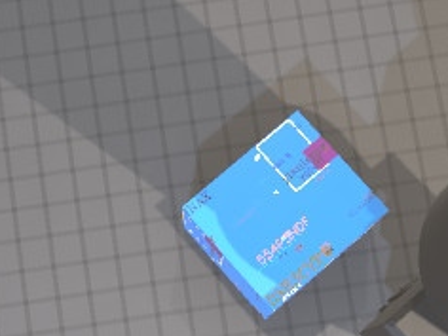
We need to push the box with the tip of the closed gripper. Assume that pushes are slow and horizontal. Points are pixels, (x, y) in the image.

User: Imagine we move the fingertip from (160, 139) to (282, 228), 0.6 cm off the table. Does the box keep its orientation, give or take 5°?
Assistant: Yes

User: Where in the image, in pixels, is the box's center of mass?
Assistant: (280, 219)

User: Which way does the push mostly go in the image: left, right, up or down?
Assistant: right
